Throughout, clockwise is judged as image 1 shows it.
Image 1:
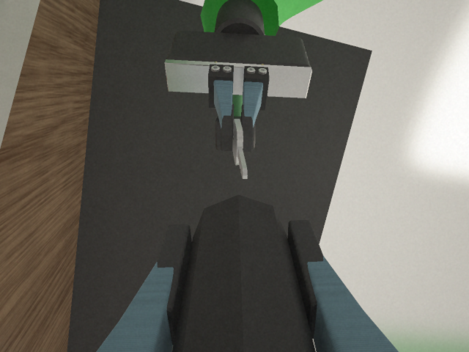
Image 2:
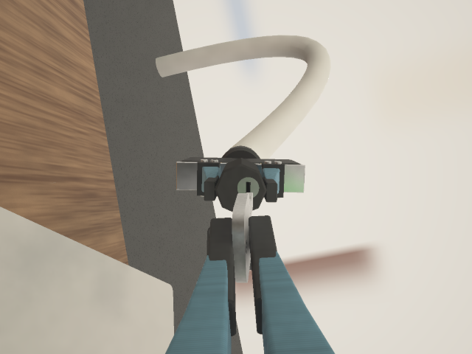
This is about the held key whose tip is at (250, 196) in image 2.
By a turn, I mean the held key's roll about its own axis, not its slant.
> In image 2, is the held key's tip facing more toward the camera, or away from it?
away
